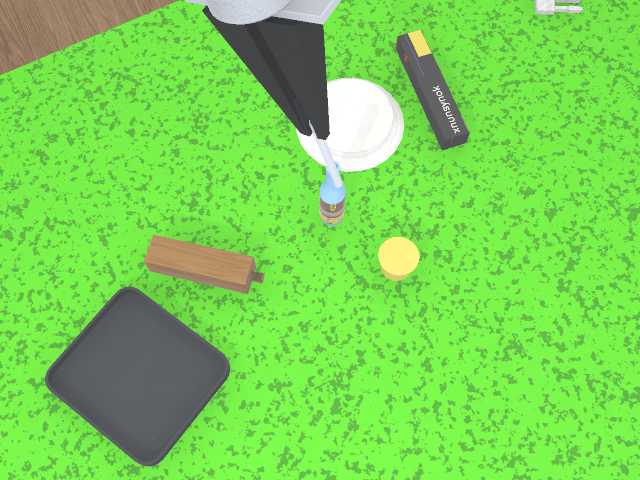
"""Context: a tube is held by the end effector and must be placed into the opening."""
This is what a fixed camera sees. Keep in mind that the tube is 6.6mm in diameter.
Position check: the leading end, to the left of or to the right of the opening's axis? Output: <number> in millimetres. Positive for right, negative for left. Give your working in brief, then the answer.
Leading end at (338, 184), opening at (333, 166)
Gap along the axis ≈ 24.2 mm
Pushed straight in, it lands at (338, 197)
Its miss has a component of 6.3 px right
Scale that way ≈ 1.21 px/mm
Offset = 6.3 / 1.21 = 5.2 mm
=> 5.2

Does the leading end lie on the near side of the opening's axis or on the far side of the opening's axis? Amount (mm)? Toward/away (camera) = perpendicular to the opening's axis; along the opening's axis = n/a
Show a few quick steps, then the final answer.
Leading end at (338, 184), opening at (333, 166)
Gap along the axis ≈ 24.2 mm
Pushed straight in, it lands at (338, 197)
Its miss has a component of 30.2 px to the near side
Scale that way ≈ 1.09 px/mm
Offset = 30.2 / 1.09 = 27.7 mm
=> near side, 27.7 mm

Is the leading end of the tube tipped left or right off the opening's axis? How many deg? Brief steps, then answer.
Leading end at (338, 184)
50 mm back along its center line: (321, 141)
If it were straight, that would be at (340, 153)
The difference has a component of 19.3 px left
At about 1.37 px/mm, that's 19.3 / 1.37 = 14.1 mm
Its top leans asin(14.1 / 50) = 16° that way, so its leading end points right
=> right, 16°

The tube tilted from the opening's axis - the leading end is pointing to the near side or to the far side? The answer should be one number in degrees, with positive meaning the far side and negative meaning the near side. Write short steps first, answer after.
Leading end at (338, 184)
50 mm back along its center line: (321, 141)
If it were straight, that would be at (340, 153)
The difference has a component of 13.2 px to the far side
At about 1.2 px/mm, that's 13.2 / 1.2 = 11.0 mm
Its top leans asin(11.0 / 50) = 13° that way, so its leading end points to the near side
=> -13

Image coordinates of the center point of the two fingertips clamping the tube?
(315, 135)

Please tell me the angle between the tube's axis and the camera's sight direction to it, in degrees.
42°

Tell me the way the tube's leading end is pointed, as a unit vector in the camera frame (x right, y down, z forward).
[0.28, 0.57, 0.78]
